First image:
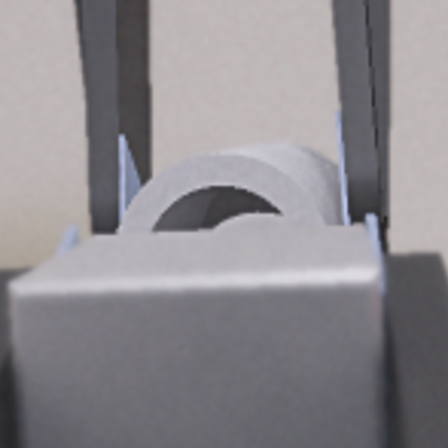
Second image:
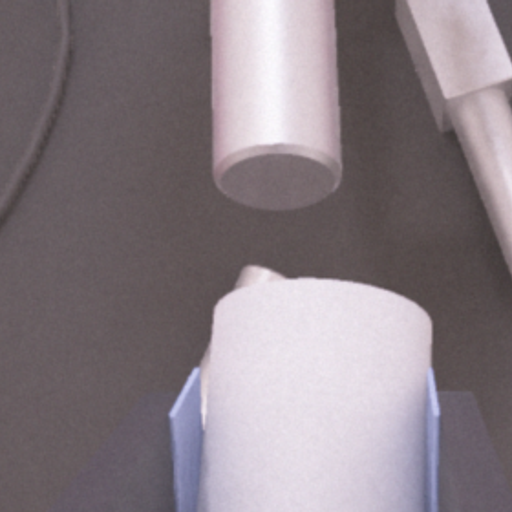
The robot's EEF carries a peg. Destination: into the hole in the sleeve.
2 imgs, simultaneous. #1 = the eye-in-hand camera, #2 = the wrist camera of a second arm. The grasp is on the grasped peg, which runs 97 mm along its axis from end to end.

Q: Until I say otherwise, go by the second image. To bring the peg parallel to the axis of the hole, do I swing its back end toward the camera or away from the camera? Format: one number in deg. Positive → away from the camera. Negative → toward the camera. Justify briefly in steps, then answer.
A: Leading end at [278, 183]
20 mm back along its center line: [273, 41]
If it were straight, that would be at [289, 40]
The difference has a component of 1.4 px away from the camera
At about 4.75 px/mm, that's 1.4 / 4.75 = 0.3 mm
Its back end leans asin(0.3 / 20) = 1° that way, so its leading end points toward the camera
Answer: -1

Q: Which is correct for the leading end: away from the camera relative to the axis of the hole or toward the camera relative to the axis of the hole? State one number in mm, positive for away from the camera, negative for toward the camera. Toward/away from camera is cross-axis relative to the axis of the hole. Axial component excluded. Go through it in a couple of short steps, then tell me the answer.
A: Leading end at [278, 183], hole at [323, 323]
Gap along the axis ≈ 18.6 mm
Pushed straight in, it lands at [267, 325]
Its miss has a component of 6.5 px away from the camera
Scale that way ≈ 3.12 px/mm
Offset = 6.5 / 3.12 = 2.1 mm
Answer: +2.1

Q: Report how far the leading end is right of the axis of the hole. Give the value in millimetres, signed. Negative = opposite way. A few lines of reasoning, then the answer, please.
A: Leading end at [278, 183], hole at [323, 323]
Gap along the axis ≈ 18.6 mm
Pushed straight in, it lands at [267, 325]
Its miss has a component of 55.8 px left
Scale that way ≈ 8.58 px/mm
Offset = 55.8 / 8.58 = 6.5 mm
Answer: -6.5
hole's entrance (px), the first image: [222, 264]
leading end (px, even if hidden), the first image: [260, 287]
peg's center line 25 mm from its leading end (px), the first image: [252, 313]
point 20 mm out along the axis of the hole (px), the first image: [193, 281]
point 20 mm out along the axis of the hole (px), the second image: [333, 168]
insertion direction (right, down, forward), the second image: [-0.05, 0.96, -0.27]
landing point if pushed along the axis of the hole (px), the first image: [282, 271]
